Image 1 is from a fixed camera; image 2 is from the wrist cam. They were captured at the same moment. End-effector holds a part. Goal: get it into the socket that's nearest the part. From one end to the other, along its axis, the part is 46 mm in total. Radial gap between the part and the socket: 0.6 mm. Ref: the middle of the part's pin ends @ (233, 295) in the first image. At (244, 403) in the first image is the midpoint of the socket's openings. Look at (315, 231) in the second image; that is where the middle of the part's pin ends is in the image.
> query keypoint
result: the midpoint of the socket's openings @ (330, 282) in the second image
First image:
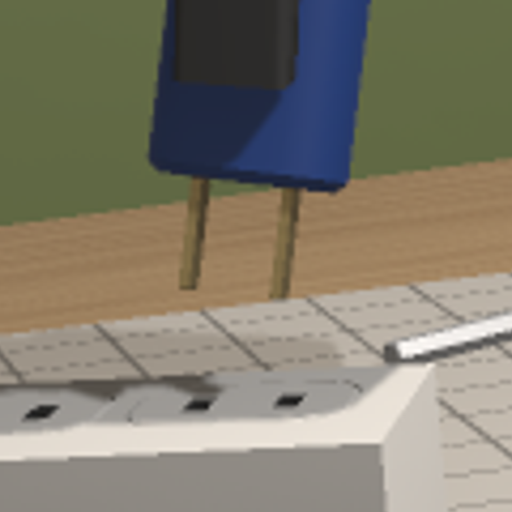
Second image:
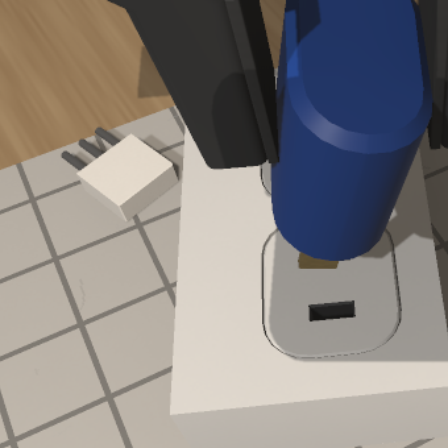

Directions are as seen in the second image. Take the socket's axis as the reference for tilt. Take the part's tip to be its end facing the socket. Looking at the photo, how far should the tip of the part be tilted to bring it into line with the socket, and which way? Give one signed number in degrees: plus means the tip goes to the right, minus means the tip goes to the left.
11°
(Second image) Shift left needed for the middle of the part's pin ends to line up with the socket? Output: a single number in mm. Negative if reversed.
-1.0
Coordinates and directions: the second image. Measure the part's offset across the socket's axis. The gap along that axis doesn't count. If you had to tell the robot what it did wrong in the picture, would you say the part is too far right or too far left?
I'd say it's too far left.
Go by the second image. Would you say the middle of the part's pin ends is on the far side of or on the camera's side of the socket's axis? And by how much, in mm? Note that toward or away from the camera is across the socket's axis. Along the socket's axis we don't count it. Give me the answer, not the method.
0.0 mm
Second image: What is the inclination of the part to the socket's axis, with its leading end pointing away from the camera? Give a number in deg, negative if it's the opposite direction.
11
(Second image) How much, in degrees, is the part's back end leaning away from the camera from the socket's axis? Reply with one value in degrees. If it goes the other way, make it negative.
-11
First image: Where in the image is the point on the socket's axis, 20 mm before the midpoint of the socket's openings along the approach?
(230, 262)
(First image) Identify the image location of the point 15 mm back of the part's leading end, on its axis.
(246, 188)
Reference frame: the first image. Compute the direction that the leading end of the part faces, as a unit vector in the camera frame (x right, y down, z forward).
[-0.12, 0.99, 0.00]
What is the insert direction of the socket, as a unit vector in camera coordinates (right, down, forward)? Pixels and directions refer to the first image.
[0.05, 0.98, 0.21]
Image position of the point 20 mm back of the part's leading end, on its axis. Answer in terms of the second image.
(331, 166)
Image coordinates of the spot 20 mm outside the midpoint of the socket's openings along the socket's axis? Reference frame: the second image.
(318, 214)
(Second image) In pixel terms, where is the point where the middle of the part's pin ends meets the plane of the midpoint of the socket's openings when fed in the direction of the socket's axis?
(324, 283)
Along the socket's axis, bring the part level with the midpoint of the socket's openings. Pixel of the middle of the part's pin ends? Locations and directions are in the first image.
(243, 404)
